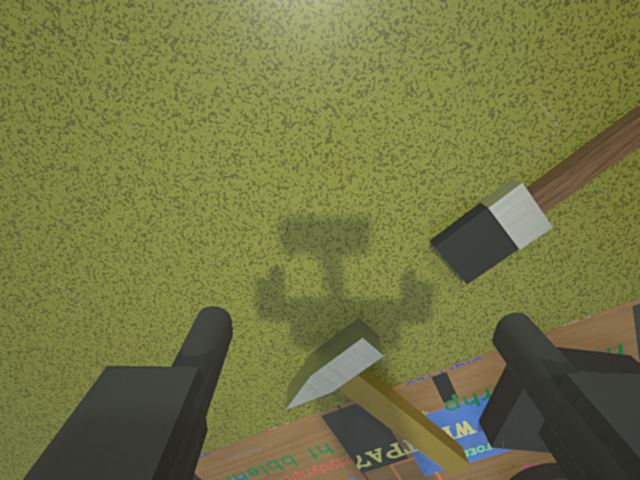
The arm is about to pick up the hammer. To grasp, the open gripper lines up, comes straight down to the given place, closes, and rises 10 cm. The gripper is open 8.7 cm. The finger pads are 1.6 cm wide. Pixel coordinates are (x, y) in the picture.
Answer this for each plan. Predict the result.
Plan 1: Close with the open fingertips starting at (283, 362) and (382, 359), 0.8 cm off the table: It's held firmly, and lifts cleanly.
